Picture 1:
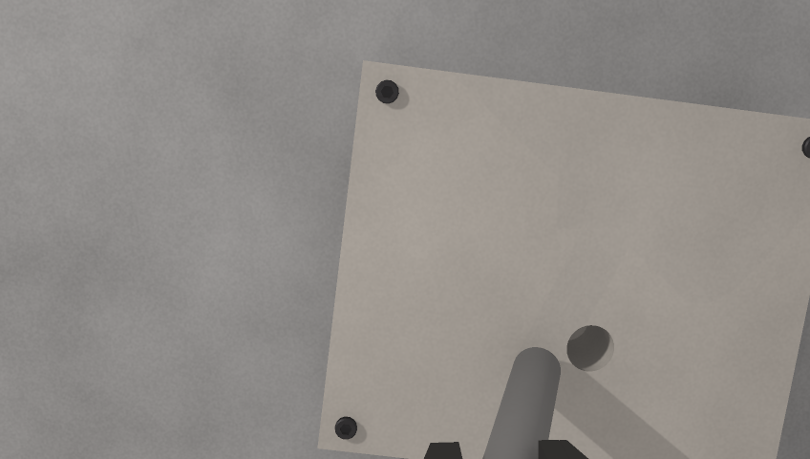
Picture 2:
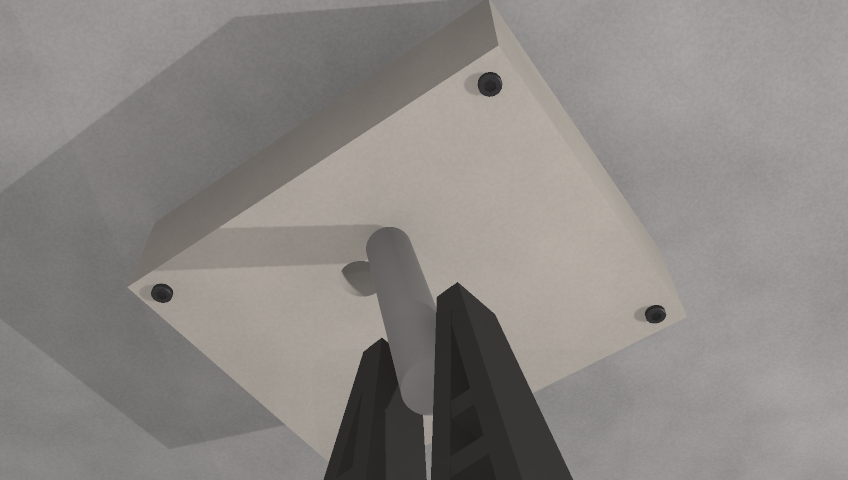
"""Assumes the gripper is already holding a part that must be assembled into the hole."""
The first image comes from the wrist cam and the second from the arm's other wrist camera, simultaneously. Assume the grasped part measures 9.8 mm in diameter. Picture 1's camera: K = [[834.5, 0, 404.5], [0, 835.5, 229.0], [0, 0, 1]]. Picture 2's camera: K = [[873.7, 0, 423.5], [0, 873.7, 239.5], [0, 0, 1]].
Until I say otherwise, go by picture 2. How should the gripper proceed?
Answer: Swing the part's back end 7° to the left and 15° further from the camera, pivoting on its tip. Move the part 6 mm to the left and 11 mm further from the camera. Then push it straight in.
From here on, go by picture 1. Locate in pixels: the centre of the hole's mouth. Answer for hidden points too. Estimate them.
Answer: (590, 348)
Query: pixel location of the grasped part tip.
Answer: (536, 369)
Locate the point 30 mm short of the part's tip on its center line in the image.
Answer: (519, 437)
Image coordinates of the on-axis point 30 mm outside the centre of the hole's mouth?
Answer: (631, 399)
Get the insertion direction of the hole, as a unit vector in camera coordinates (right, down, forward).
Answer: [-0.02, -0.15, 0.99]
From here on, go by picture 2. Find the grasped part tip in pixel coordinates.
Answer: (388, 248)
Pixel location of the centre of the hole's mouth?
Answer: (361, 279)
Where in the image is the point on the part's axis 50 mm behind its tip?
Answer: (423, 359)
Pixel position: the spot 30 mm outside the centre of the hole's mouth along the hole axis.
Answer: (354, 372)
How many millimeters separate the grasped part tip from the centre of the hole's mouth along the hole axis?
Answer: 3 mm
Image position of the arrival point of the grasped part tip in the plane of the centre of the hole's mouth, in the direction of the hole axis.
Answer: (389, 240)
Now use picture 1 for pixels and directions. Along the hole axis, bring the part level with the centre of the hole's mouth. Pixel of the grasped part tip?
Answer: (534, 364)
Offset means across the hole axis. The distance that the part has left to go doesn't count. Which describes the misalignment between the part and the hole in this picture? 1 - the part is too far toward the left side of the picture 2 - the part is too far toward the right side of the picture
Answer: 1
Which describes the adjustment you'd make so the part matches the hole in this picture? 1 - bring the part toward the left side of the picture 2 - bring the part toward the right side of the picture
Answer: 2
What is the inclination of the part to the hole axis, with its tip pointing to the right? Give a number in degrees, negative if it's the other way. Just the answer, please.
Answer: 15
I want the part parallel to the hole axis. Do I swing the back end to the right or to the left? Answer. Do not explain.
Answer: right
